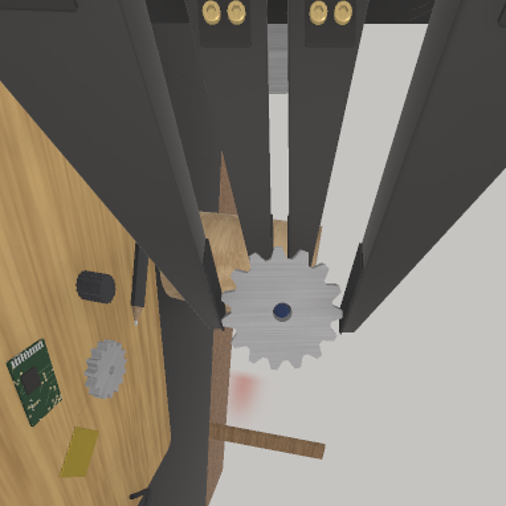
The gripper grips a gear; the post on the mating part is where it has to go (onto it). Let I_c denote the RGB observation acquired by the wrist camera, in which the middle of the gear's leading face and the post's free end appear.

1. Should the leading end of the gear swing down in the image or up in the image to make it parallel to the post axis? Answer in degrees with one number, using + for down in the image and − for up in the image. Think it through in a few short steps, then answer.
Leading end at (281, 308)
10 mm back along its center line: (282, 314)
If it were straight, that would be at (282, 311)
The difference has a component of 2.3 px down in the image
At about 3.06 px/mm, that's 2.3 / 3.06 = 0.8 mm
Its back end leans asin(0.8 / 10) = 5° that way, so its leading end points up in the image
So: 5
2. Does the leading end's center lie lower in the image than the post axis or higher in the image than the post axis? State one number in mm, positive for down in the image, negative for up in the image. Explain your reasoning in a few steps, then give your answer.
Leading end at (281, 308), post at (282, 312)
Gap along the axis ≈ 1.8 mm
Pushed straight on, it lands at (281, 308)
Its miss has a component of 4.6 px up in the image
Scale that way ≈ 2.8 px/mm
Offset = 4.6 / 2.8 = 1.6 mm
So: -1.6
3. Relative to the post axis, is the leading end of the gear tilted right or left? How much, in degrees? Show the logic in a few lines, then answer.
Leading end at (281, 308)
10 mm back along its center line: (282, 314)
If it were straight, that would be at (282, 311)
The difference has a component of 0.9 px right
At about 3.03 px/mm, that's 0.9 / 3.03 = 0.3 mm
Its back end leans asin(0.3 / 10) = 2° that way, so its leading end points left
So: 2° left
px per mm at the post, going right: 2.8
